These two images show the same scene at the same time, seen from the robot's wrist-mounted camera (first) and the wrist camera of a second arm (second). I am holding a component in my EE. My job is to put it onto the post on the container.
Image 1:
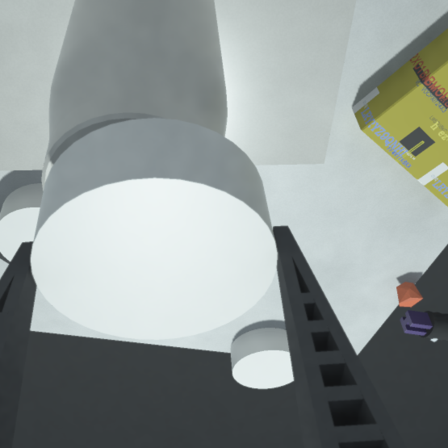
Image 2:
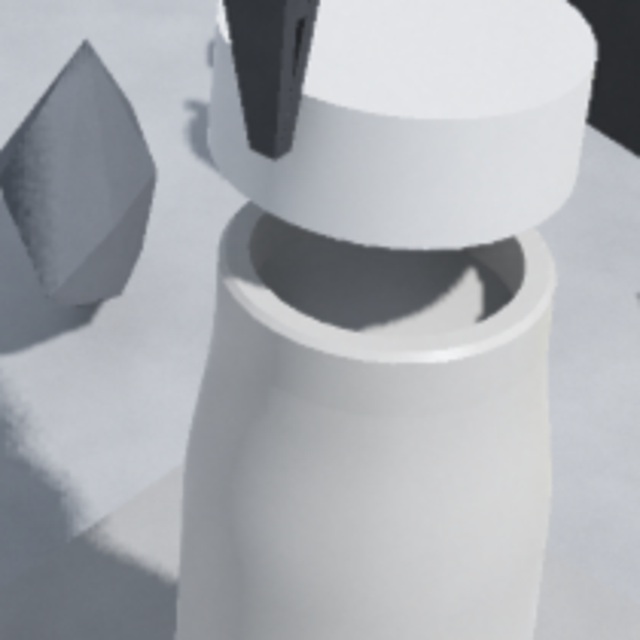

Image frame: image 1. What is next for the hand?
Move the component 5.4 mm left and 5.7 mm to the far side. Then push it straight on.
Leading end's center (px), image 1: (156, 209)
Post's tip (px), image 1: (134, 192)
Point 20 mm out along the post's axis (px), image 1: (131, 248)
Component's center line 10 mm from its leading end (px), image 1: (156, 240)
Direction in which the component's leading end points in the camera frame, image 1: [-0.07, -0.72, 0.69]
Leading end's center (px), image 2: (392, 146)
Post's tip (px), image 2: (387, 252)
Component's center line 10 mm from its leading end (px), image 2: (399, 83)
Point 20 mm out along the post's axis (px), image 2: (399, 126)
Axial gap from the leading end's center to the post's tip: 12.2 mm
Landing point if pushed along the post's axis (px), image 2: (385, 220)
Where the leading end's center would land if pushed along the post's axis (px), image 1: (156, 176)
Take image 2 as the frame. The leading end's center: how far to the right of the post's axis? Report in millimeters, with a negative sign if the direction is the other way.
-0.7
